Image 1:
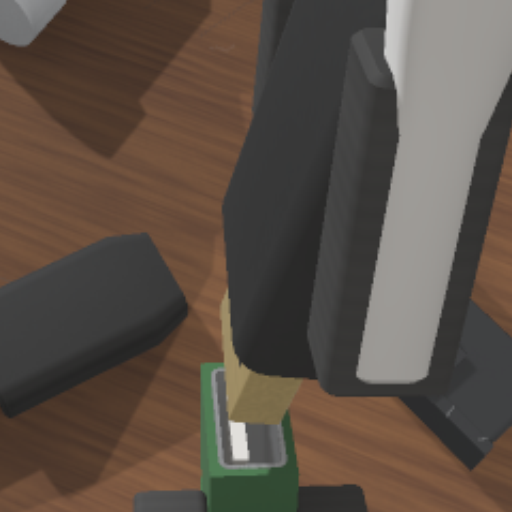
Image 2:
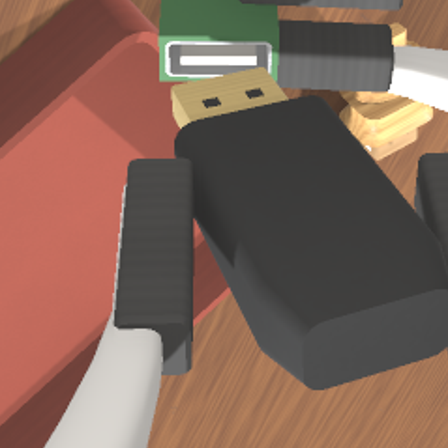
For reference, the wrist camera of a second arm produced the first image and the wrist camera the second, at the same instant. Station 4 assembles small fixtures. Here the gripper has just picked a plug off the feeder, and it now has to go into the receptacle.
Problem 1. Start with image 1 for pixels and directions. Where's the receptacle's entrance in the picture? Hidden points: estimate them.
(247, 415)

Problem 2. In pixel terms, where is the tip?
(248, 364)

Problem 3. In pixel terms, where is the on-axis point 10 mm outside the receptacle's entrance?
(249, 327)

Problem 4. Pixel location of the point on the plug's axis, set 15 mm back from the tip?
(296, 260)

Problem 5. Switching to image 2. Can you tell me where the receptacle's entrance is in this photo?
(218, 59)

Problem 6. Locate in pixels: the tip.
(218, 91)

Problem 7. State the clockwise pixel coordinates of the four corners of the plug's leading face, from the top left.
(170, 85), (264, 65), (265, 96), (172, 116)

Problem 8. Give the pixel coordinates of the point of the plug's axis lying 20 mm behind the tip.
(277, 181)

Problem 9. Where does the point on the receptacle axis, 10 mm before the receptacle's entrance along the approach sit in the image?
(219, 114)

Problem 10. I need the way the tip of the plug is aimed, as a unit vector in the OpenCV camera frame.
[-0.33, -0.39, 0.86]

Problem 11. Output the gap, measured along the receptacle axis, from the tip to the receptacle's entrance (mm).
5.9

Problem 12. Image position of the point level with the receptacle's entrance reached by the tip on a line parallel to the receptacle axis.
(218, 59)

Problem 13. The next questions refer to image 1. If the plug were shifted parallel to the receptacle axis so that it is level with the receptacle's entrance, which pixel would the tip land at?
(247, 415)

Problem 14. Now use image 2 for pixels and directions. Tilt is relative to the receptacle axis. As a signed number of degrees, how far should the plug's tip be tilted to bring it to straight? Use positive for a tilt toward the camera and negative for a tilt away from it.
+12°

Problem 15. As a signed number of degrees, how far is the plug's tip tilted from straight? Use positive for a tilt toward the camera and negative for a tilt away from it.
-12°

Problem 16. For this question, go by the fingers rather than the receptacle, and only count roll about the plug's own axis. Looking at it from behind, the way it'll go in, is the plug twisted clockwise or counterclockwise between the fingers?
counterclockwise

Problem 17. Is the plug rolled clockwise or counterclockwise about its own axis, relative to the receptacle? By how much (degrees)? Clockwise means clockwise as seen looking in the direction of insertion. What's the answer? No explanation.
2 degrees counterclockwise

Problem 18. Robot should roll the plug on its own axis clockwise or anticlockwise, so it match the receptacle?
clockwise
